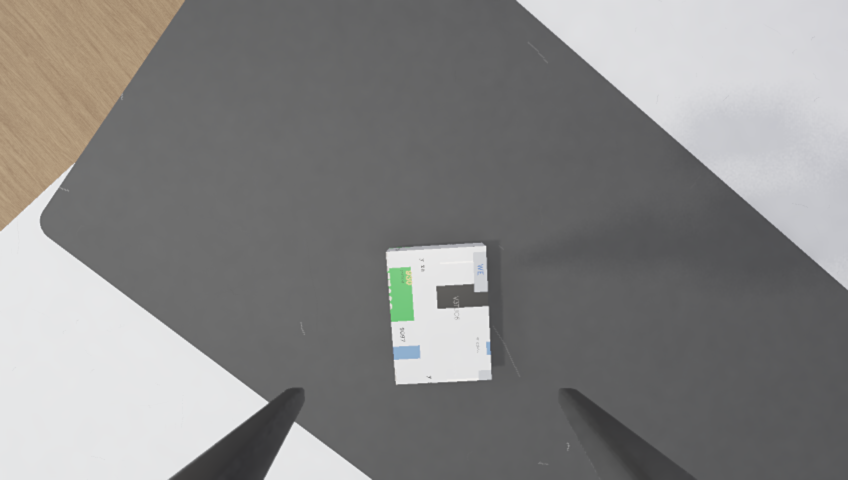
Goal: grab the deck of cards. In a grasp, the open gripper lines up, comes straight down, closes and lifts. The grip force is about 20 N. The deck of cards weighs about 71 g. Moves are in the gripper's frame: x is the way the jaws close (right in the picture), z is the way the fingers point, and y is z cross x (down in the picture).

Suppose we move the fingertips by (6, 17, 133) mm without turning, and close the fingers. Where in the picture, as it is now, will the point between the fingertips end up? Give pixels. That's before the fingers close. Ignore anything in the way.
(439, 309)

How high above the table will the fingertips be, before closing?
8 mm

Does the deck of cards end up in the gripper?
Yes

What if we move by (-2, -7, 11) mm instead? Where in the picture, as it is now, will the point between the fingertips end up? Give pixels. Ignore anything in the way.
(423, 354)

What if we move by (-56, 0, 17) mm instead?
(260, 367)
